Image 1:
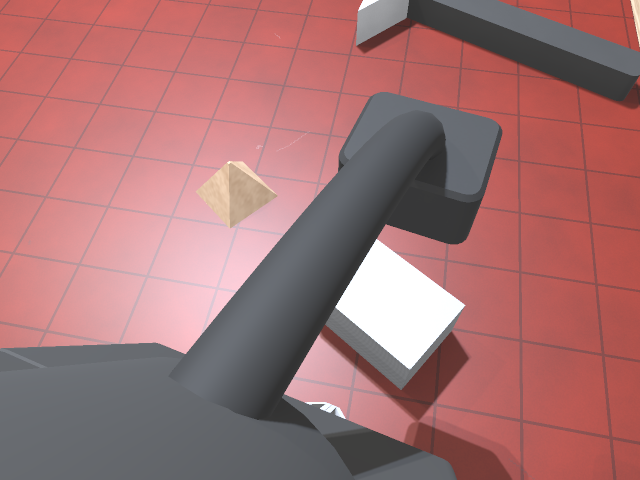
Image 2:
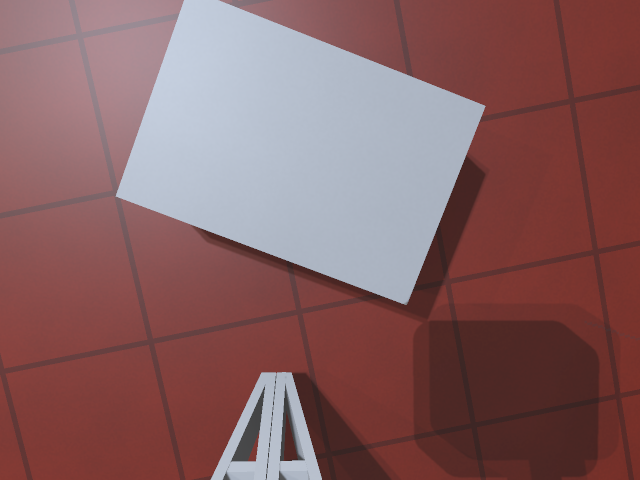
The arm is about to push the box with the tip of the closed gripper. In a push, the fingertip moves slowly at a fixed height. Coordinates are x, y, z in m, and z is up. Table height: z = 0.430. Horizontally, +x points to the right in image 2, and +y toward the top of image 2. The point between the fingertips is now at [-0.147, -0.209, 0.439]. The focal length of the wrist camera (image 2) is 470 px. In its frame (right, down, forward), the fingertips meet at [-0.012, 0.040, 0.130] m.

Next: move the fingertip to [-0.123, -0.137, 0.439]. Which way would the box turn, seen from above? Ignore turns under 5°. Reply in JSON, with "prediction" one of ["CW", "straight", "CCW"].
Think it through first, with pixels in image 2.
The push goes from [277, 385] to [366, 120].
In image 2, it goes mostly up.
The center of mass is at [302, 159].
The push's line passes right of the center of mass.
Pushing up, right of the center of mass, turns it counterclockwise.
Answer: {"prediction": "CCW"}
